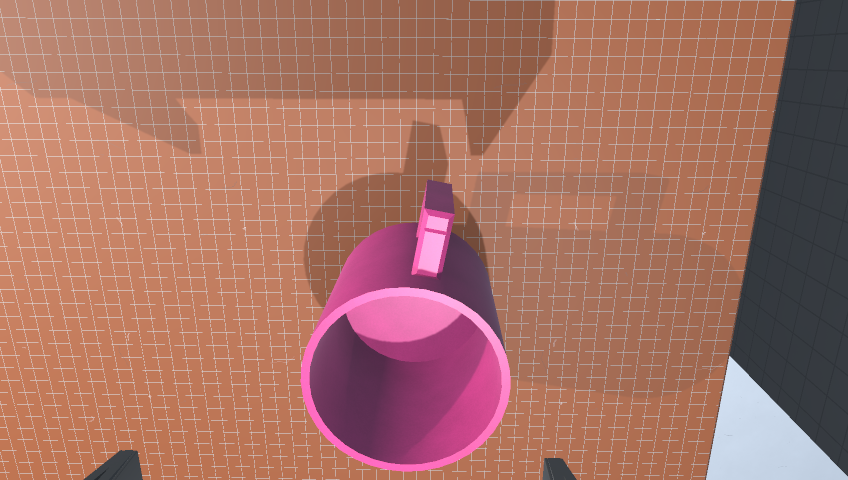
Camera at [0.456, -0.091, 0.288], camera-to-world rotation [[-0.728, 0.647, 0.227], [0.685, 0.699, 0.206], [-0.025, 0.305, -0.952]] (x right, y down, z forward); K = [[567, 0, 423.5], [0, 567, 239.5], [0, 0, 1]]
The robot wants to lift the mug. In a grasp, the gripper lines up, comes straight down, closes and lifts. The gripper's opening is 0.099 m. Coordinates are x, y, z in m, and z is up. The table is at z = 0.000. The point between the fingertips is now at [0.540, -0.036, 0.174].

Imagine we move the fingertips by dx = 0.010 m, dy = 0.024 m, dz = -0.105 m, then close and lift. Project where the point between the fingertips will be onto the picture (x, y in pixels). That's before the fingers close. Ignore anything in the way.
[402, 350]

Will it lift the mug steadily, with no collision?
Yes
